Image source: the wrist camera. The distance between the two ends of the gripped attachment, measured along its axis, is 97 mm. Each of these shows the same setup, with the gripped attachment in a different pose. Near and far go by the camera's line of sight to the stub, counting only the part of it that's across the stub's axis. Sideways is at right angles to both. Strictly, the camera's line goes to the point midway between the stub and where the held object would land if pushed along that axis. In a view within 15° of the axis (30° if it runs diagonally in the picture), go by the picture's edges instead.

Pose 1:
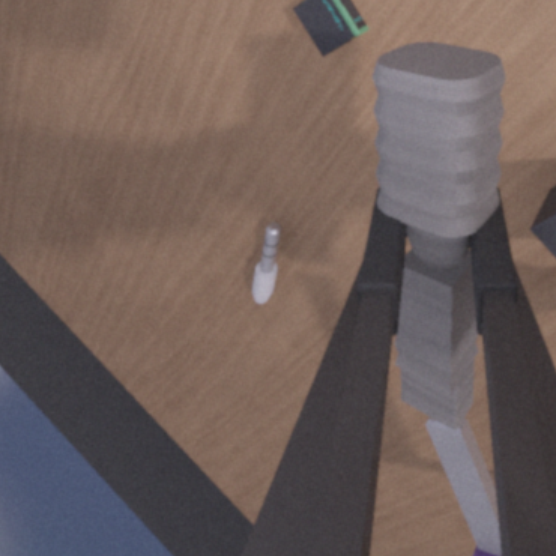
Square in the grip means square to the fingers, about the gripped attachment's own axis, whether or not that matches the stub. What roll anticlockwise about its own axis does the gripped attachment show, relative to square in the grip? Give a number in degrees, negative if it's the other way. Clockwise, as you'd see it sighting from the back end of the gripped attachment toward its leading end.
-31.1
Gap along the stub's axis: 8.1 mm

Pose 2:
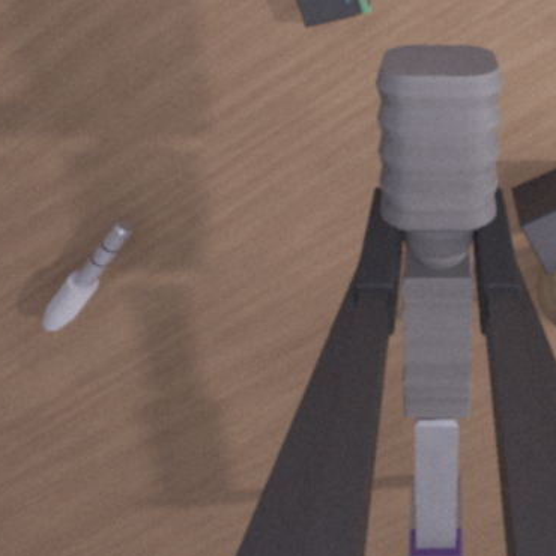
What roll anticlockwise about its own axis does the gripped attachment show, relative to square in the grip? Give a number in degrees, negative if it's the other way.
0.0
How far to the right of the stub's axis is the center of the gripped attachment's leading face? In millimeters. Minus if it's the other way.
0.0
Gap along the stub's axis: 5.6 mm

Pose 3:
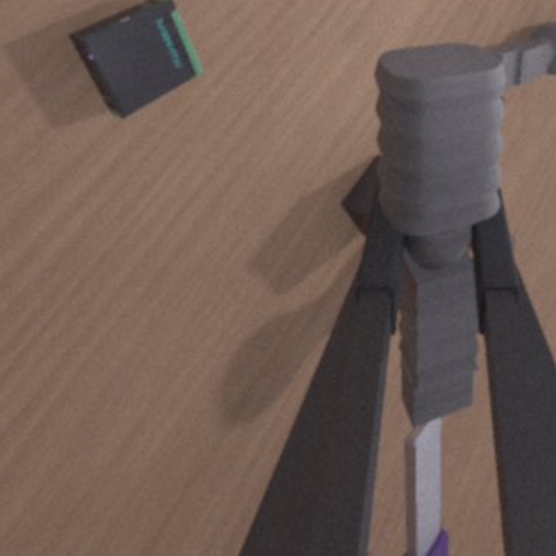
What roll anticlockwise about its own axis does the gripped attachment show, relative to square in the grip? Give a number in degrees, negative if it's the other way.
22.2
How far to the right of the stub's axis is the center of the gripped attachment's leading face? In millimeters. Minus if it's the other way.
3.9
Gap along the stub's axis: 11.7 mm

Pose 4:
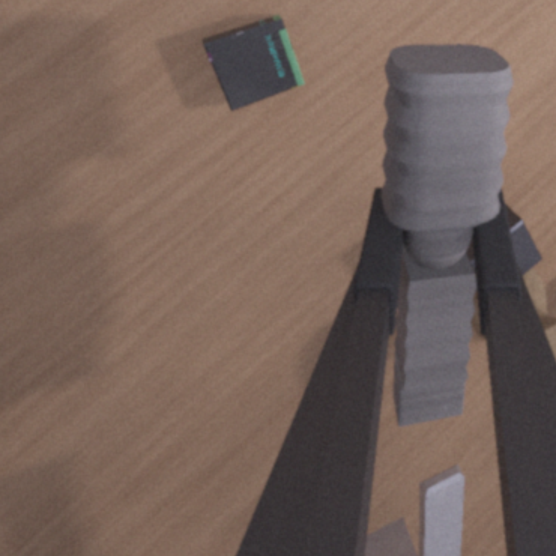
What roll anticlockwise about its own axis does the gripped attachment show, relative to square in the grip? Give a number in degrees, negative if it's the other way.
13.3
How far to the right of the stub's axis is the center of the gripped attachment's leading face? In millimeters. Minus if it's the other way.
-4.5
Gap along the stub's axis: 21.9 mm

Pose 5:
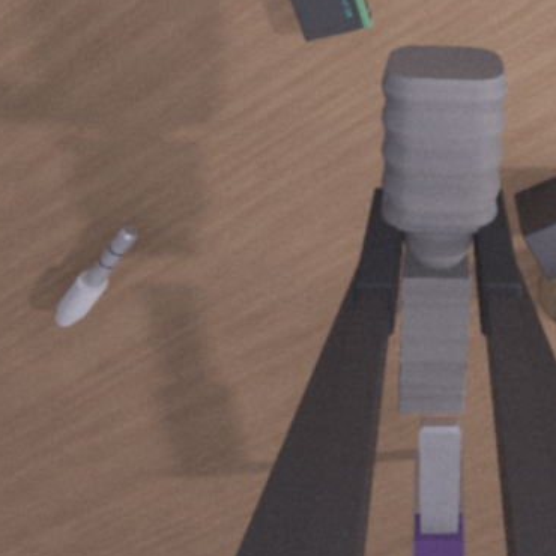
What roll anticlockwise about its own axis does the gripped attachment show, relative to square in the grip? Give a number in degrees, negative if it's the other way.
0.1
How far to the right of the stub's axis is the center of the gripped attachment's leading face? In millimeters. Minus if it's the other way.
-2.6
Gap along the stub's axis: 12.4 mm
